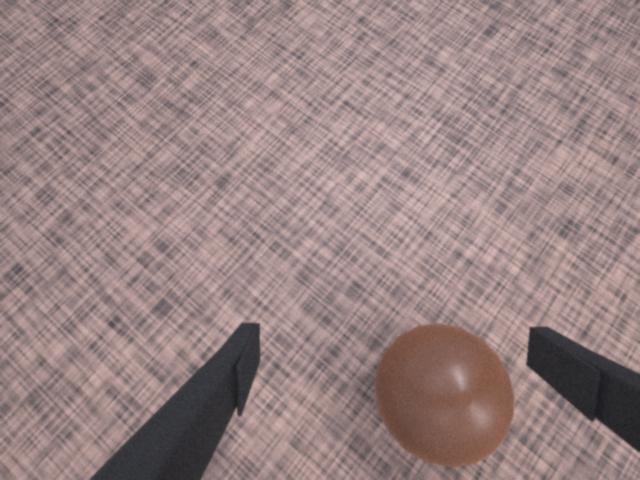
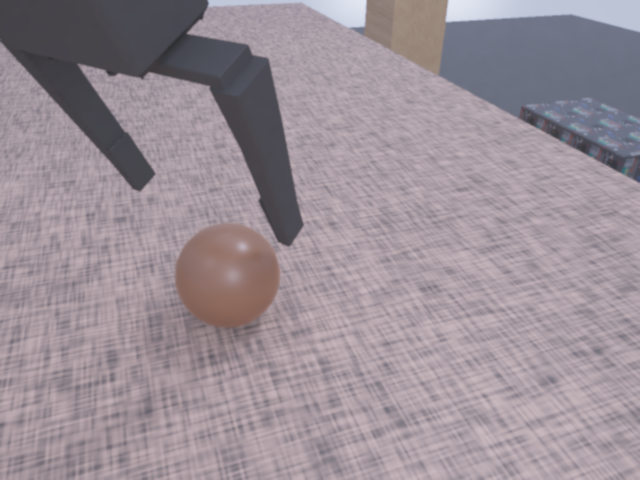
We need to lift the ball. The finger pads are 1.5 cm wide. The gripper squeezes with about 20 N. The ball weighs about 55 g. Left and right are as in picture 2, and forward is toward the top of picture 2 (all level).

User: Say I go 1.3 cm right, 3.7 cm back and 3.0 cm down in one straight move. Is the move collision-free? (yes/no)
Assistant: yes
